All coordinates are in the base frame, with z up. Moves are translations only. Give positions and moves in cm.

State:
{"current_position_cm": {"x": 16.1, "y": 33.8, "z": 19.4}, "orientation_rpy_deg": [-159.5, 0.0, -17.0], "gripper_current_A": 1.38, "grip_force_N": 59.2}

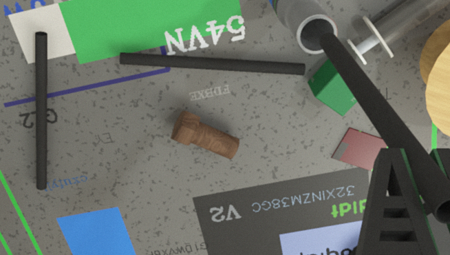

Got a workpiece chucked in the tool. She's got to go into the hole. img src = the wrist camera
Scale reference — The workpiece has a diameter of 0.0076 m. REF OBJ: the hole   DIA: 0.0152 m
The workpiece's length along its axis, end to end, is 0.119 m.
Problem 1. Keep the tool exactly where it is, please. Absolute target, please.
{"x": 16.1, "y": 33.8, "z": 19.4}
